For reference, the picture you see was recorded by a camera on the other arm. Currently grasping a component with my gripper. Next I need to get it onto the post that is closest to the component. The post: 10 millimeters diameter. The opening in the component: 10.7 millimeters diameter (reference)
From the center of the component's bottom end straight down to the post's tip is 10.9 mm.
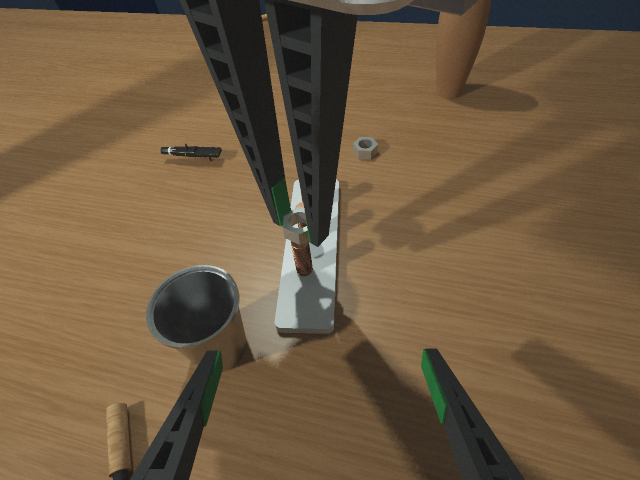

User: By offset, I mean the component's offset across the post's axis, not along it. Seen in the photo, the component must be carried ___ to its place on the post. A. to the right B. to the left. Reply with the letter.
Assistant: B

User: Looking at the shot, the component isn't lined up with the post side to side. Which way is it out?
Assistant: Right

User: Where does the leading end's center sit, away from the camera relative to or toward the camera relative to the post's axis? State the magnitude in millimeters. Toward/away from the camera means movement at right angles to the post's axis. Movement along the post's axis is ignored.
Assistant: Toward, 2.1 mm

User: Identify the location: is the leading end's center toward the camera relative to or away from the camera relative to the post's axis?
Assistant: Toward
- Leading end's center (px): (300, 231)
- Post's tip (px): (299, 241)
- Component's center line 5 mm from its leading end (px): (300, 224)
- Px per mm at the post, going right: 1.9
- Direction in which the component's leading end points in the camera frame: [0.04, 0.64, 0.77]
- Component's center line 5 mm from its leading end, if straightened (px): (299, 224)
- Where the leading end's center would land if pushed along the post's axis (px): (302, 244)
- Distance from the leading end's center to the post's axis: 2.6 mm
